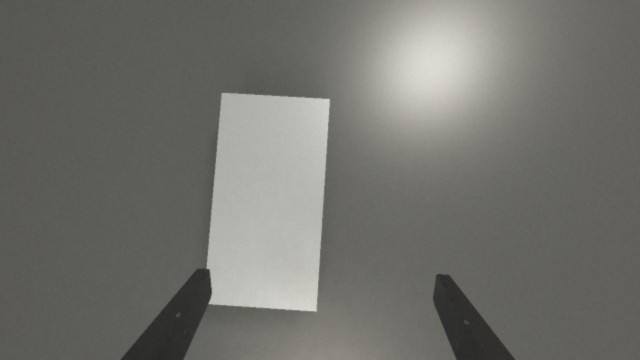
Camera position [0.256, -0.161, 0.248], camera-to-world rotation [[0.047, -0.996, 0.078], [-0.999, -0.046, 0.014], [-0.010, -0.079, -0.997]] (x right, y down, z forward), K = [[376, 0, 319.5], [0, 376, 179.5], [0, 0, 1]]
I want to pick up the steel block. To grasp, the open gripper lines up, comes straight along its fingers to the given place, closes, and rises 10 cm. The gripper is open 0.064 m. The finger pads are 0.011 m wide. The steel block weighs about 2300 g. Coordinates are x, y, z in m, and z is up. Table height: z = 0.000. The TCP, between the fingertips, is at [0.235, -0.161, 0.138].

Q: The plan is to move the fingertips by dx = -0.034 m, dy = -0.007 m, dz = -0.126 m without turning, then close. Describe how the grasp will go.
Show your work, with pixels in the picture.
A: Open fingertips: [279, 299] and [383, 302]
Their height above the table: 0.012 m
Way in: a finger hits the steel block at [276, 299].
Answer: A finger hits the steel block on the way in.

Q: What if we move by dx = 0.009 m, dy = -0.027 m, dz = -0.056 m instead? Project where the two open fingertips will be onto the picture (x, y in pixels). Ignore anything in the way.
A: [312, 240] and [460, 243]

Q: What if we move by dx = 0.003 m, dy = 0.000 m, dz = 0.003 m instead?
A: [210, 272] and [439, 278]

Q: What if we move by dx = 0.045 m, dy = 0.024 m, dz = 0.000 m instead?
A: [140, 122] and [355, 126]
